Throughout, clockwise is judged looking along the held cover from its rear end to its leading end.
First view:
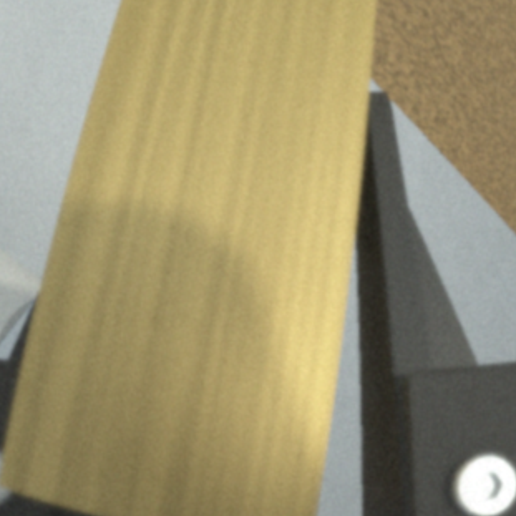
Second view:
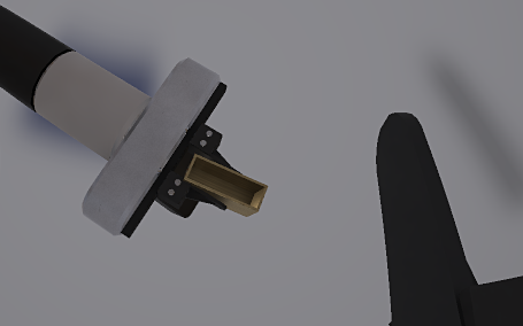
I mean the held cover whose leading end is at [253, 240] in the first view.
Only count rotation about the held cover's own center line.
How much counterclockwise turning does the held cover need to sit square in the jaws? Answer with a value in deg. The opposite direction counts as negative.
8.5
